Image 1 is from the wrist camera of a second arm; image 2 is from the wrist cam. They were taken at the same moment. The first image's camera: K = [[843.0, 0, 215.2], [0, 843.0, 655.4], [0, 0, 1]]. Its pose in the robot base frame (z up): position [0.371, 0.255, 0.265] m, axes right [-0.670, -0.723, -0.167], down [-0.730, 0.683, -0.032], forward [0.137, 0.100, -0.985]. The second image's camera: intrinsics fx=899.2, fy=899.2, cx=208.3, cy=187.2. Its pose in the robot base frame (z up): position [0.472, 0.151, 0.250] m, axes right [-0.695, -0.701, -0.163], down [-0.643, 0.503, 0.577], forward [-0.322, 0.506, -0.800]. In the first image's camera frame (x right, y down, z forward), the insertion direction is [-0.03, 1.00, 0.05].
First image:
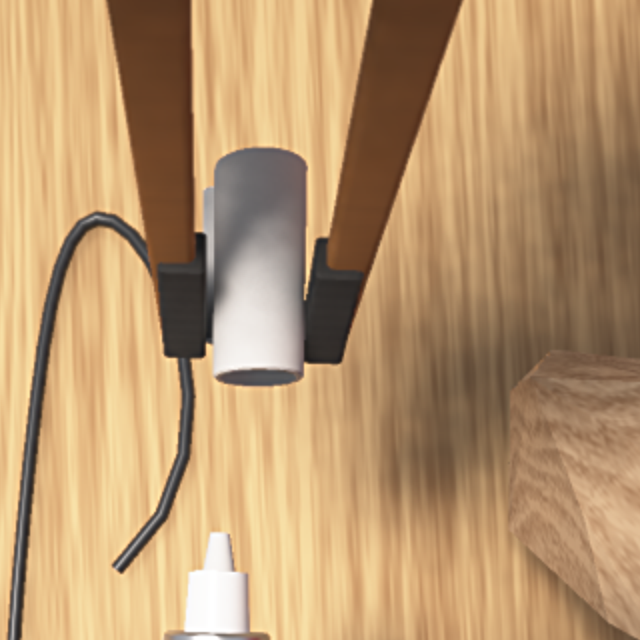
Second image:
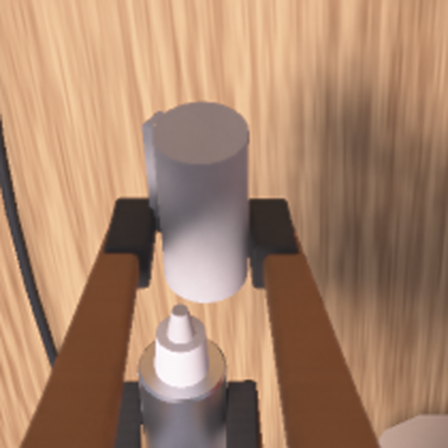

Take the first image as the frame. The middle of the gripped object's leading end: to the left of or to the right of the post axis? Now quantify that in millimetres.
5.4 mm right
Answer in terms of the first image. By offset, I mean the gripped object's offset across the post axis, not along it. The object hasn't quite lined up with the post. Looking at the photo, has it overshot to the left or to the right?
It has overshot to the right.
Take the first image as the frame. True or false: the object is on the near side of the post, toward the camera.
True
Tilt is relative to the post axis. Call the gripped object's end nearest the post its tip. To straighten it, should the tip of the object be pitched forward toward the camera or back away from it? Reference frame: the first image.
The tip should be pitched forward toward the camera.
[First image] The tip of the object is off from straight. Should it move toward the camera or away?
toward
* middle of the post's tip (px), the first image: (220, 533)
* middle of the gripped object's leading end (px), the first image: (258, 378)
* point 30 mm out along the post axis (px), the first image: (224, 352)
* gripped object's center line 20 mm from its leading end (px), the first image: (260, 240)
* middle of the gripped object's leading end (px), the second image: (206, 271)
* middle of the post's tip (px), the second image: (180, 310)
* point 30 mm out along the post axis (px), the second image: (175, 191)
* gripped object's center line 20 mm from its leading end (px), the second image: (202, 183)
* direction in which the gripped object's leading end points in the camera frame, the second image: [0.03, 0.72, 0.69]
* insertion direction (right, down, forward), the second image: [0.01, 0.76, 0.65]
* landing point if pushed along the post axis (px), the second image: (207, 358)
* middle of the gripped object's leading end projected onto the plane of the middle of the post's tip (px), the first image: (254, 527)
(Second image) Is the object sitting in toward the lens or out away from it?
in
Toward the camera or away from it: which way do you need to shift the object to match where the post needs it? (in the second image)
Away
